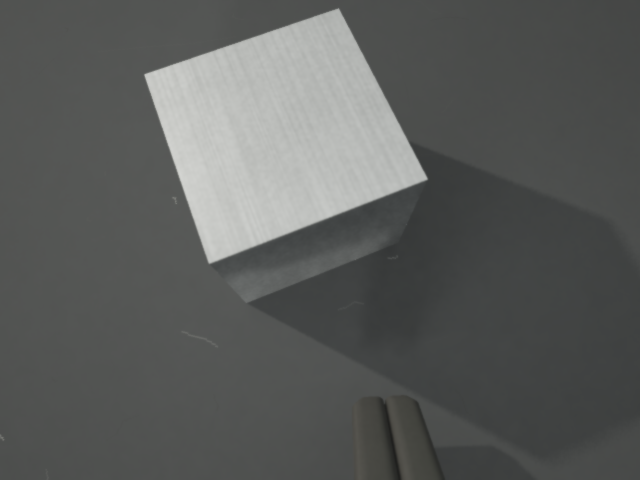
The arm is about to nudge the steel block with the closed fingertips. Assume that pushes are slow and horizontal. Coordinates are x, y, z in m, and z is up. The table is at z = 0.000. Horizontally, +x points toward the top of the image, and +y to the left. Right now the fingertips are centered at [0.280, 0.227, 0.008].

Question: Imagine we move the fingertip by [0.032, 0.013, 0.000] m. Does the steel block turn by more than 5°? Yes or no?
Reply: No

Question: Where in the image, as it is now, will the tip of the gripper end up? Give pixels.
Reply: [316, 240]

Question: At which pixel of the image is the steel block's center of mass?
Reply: [288, 169]
